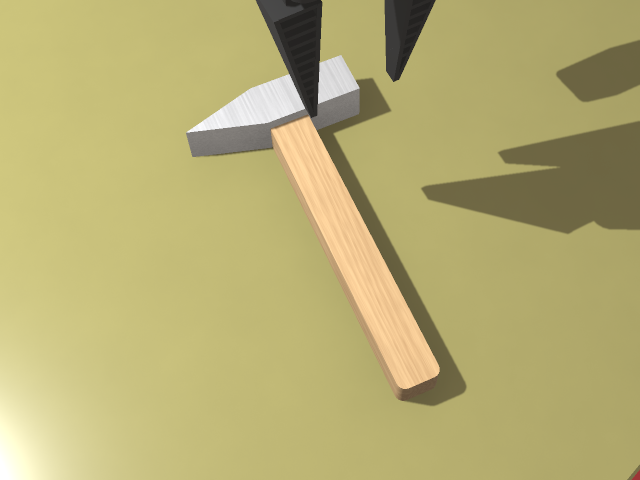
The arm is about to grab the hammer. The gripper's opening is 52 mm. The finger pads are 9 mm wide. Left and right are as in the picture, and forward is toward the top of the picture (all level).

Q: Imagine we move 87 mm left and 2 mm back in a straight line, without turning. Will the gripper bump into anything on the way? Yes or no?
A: No
